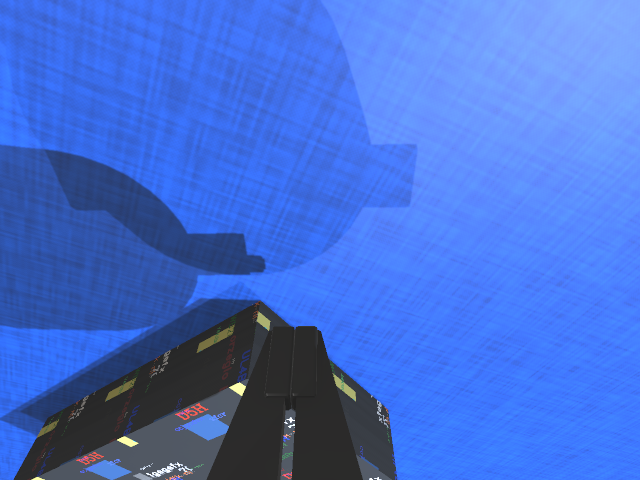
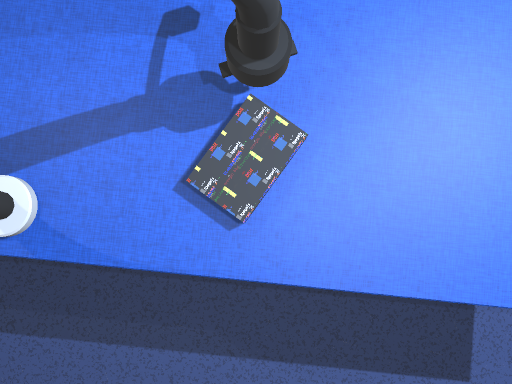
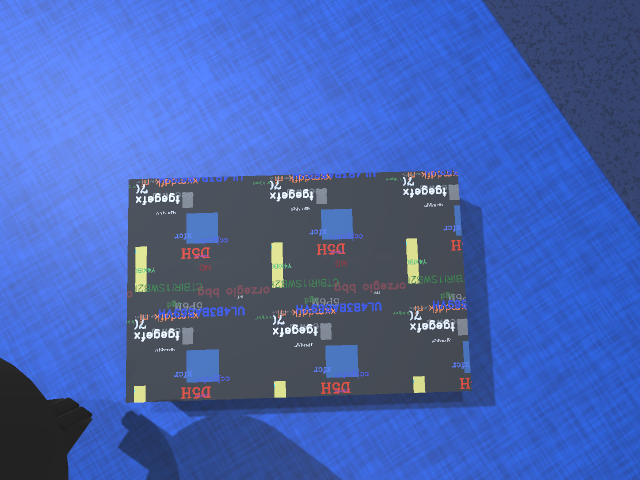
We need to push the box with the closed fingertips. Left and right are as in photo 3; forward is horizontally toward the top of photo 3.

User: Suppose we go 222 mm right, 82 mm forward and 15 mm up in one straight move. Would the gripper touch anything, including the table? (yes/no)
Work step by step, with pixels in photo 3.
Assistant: Path of the gripper's tip: (75, 412) to (567, 230)
Height above the table: 32 mm to 47 mm
After 18 mm, a finger hits the box at (127, 401).
Answer: yes
